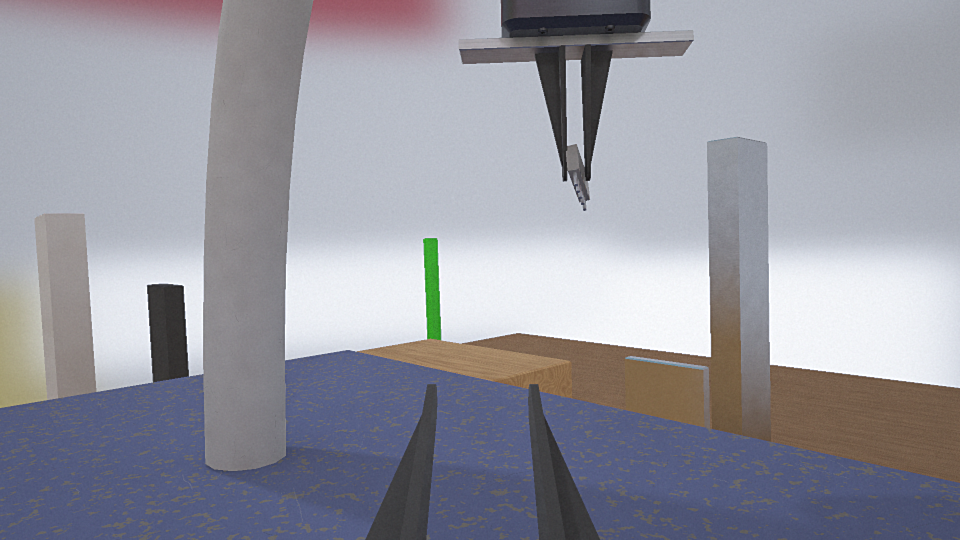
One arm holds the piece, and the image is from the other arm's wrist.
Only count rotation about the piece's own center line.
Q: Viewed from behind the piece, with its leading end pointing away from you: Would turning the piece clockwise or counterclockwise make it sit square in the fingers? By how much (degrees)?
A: 18° counterclockwise
